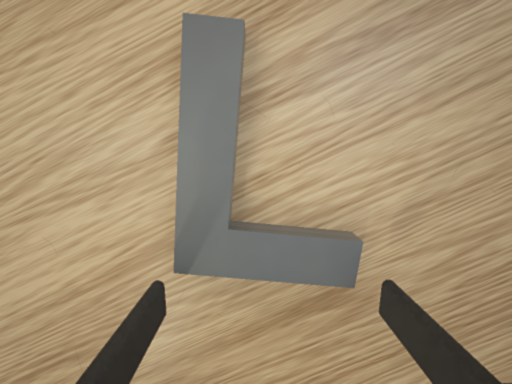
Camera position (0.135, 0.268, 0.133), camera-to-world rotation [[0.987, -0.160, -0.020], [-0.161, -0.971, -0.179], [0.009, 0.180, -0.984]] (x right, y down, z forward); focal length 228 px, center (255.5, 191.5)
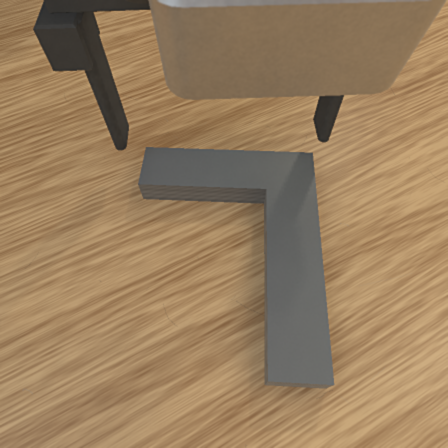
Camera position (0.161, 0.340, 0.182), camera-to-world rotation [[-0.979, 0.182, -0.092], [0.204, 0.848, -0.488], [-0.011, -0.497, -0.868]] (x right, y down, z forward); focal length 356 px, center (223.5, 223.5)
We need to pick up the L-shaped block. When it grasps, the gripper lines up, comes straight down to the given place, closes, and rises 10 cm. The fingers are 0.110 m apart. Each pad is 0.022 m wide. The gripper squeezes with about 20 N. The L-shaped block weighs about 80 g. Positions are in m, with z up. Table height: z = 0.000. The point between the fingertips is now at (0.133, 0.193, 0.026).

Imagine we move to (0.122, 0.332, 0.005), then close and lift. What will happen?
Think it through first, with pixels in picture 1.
Open fingertips: (94, 25) and (315, 26)
Their height above the table: 0.005 m
Way in: clear.
The fingers overlap it by 0.010 m from their tips.
Width at the pads: 0.028 m
Once gripped, the pads press on it head-on.
Weight: about 80 g
Center of mass: (240, 194), 0.082 m horizontally from the middle of where it's gripped
The pads can hold that.
Answer: It's held firmly, and lifts cleanly.
